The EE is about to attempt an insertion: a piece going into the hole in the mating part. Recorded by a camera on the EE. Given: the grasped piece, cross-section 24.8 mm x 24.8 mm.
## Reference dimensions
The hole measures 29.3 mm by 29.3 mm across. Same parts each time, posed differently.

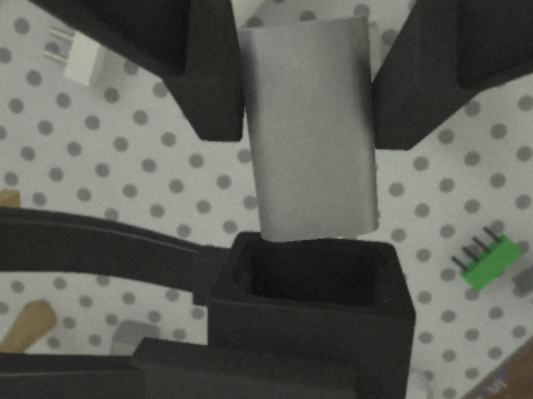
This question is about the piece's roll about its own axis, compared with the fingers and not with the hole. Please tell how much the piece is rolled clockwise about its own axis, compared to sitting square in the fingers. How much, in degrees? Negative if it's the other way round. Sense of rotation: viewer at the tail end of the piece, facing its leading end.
-0.2
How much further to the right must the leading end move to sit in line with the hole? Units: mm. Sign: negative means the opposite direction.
-0.3
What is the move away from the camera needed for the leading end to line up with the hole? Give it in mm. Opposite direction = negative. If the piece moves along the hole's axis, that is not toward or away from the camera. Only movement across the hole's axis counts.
-7.7
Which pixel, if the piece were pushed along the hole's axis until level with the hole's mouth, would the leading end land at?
[314, 253]

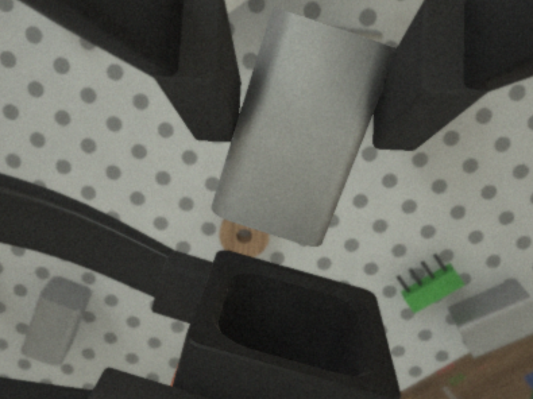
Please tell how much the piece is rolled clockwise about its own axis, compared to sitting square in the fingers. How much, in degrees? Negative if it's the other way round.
+1.2
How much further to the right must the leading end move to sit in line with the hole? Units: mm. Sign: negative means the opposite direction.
+11.9
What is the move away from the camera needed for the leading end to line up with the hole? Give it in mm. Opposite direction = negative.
-16.4
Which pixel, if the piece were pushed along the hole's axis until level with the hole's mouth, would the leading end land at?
[254, 260]

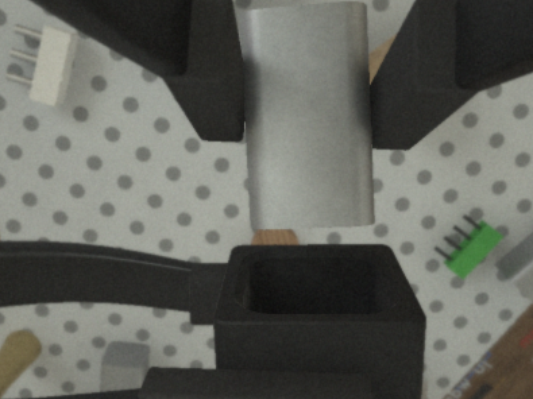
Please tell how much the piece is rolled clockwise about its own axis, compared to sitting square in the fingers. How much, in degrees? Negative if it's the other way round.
+5.1
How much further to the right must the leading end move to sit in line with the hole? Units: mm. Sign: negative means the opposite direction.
+0.2
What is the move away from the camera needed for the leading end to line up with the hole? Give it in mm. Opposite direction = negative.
-4.1
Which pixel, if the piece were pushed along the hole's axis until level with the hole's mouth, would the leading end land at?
[313, 268]

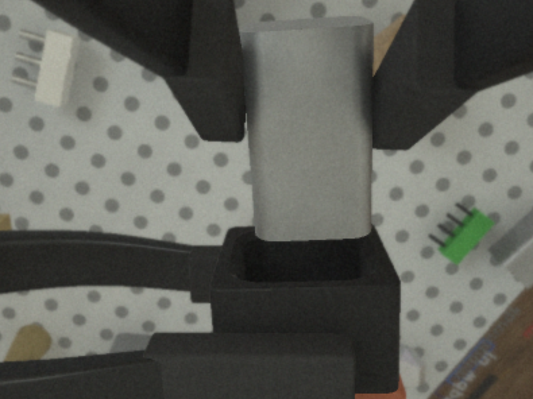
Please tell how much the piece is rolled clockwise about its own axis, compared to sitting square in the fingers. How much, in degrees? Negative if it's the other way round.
-0.6
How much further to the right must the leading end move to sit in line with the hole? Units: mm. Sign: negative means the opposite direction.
-2.4
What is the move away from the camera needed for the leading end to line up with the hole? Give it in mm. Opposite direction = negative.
+0.1
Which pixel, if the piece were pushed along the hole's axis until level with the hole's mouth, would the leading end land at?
[312, 251]

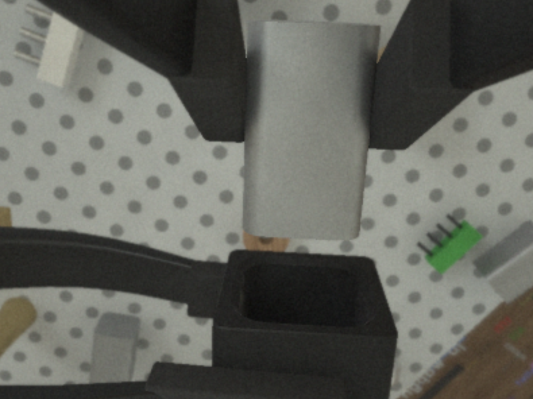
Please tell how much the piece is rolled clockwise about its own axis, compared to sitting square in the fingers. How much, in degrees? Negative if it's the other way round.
0.0
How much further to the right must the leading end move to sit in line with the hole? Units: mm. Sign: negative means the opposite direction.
+1.7
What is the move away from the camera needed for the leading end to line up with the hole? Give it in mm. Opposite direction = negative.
+1.2
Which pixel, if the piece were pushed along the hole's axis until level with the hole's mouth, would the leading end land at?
[295, 288]
